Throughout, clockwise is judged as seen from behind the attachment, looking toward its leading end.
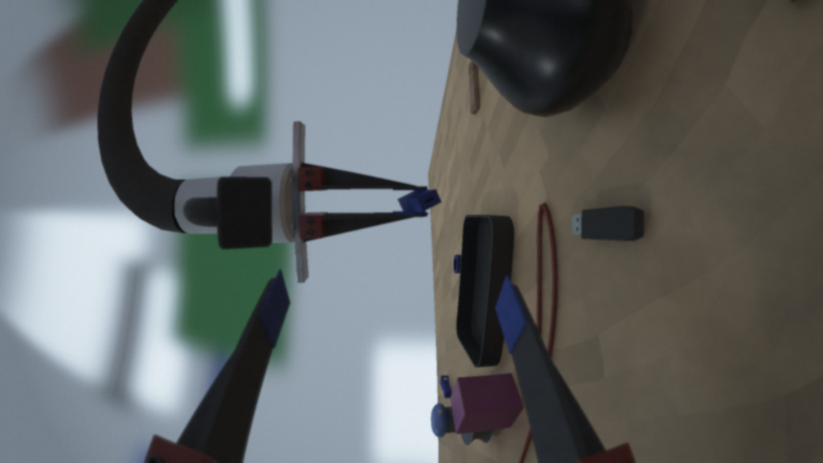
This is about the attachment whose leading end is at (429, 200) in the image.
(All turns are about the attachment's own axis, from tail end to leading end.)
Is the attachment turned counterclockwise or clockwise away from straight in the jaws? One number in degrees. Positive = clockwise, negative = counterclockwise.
25

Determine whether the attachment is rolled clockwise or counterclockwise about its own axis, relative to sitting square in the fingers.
Clockwise
